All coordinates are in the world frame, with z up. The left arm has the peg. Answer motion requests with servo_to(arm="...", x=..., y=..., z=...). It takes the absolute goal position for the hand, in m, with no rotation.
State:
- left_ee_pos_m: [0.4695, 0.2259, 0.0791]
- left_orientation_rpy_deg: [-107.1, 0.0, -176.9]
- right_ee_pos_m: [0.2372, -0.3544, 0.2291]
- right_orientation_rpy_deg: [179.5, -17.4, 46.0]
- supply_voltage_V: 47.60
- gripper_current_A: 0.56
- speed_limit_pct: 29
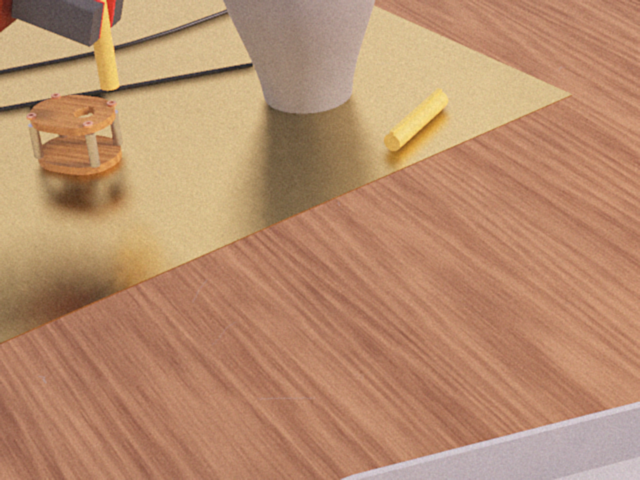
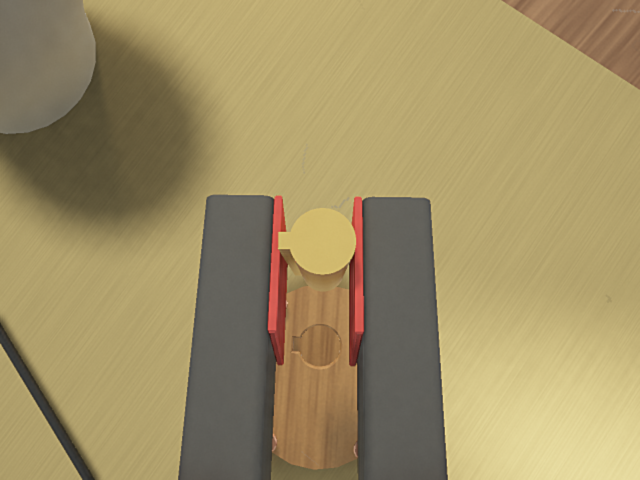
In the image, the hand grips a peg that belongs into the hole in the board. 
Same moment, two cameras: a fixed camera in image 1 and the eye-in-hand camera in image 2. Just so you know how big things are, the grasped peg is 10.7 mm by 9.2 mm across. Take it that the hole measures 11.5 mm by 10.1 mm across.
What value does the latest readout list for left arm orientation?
[-107.1, 0.0, -176.9]
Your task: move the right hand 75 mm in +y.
servo_to(arm="right", x=0.2372, y=-0.2794, z=0.2291)
